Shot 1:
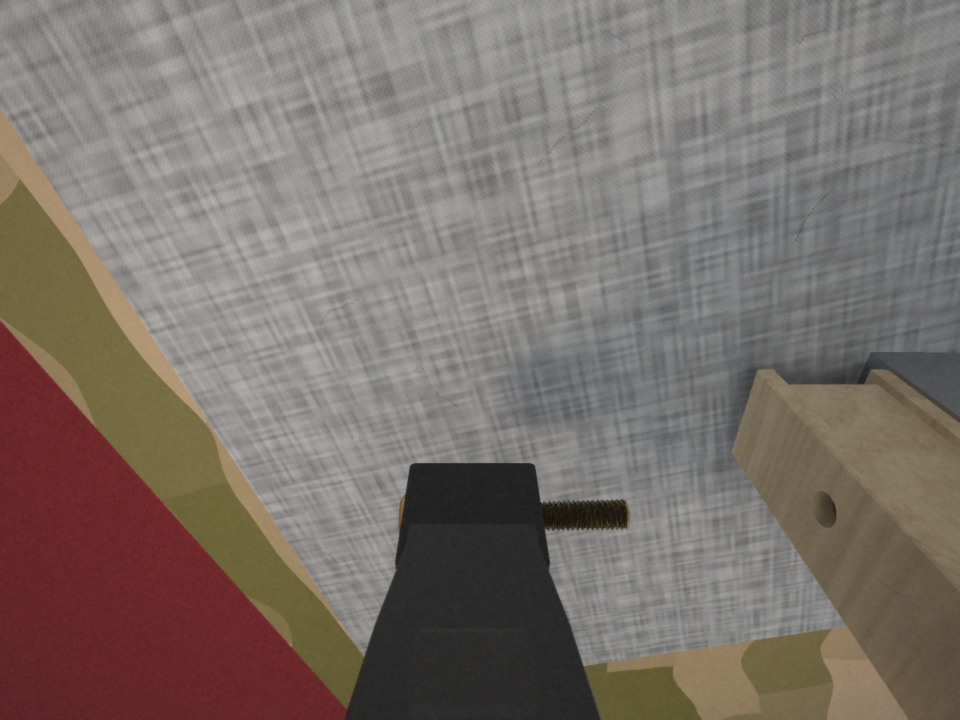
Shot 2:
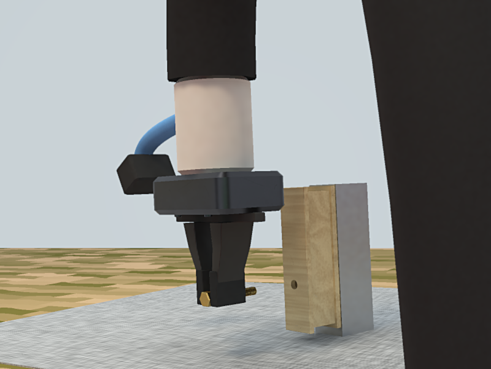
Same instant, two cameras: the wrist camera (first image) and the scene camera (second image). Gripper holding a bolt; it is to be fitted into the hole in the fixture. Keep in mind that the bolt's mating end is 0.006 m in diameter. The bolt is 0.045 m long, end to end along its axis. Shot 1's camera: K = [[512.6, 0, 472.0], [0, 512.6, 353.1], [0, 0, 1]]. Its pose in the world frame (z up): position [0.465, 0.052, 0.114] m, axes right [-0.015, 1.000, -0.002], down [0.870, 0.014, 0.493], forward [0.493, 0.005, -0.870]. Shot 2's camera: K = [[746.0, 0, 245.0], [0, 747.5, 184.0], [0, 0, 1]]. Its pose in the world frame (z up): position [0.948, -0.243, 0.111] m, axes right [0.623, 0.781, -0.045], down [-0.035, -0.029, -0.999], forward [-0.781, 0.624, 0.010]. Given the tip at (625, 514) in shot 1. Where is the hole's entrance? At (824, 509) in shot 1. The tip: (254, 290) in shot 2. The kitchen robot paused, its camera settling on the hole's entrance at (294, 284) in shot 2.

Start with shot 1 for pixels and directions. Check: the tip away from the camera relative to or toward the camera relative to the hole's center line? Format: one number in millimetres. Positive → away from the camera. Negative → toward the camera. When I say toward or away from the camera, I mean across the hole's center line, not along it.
+1
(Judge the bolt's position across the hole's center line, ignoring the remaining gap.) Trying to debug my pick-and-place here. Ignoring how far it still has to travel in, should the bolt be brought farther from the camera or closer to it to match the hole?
Closer
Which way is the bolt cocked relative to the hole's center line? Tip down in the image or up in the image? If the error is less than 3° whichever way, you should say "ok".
ok
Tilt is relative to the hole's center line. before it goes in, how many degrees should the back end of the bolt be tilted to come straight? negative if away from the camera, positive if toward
+2°
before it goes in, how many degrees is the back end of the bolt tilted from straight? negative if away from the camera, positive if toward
-2°
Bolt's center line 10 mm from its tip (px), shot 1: (575, 515)
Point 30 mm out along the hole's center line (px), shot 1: (672, 509)
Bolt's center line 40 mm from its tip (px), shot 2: (209, 298)
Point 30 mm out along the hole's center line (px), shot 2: (263, 289)
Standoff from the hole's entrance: 39 mm
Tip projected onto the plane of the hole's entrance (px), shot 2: (295, 284)
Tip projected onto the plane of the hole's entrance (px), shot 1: (823, 514)
